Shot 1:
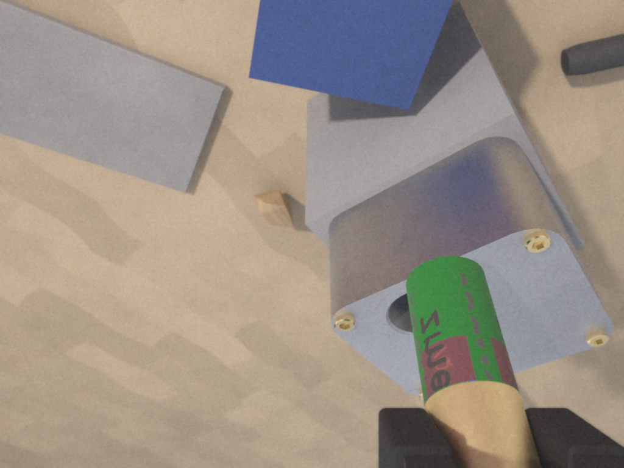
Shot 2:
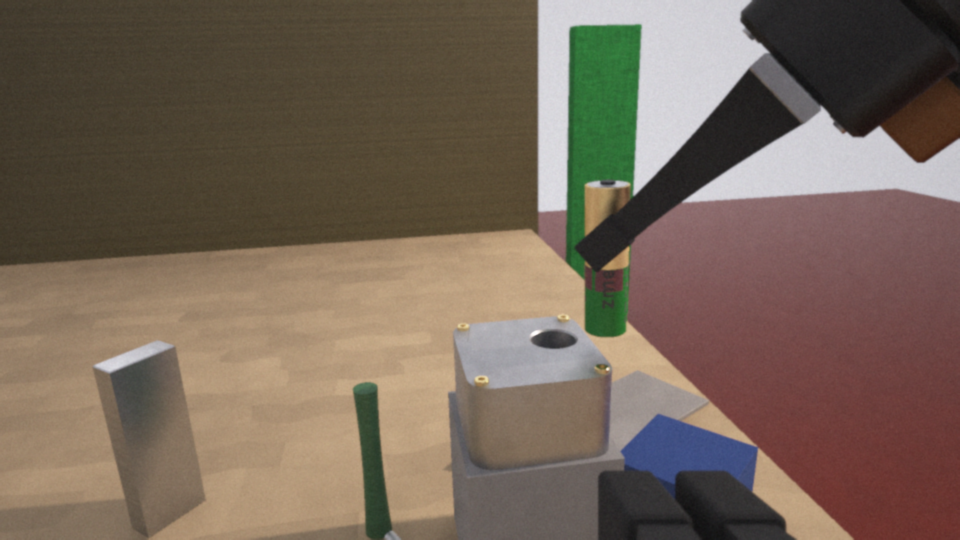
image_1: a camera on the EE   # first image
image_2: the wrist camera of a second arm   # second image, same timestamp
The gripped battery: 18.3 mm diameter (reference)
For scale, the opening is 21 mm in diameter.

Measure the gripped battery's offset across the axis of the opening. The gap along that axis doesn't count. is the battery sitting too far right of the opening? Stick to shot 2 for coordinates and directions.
yes

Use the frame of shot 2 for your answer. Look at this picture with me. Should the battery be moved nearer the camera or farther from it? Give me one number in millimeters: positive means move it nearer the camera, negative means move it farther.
-6.8 mm
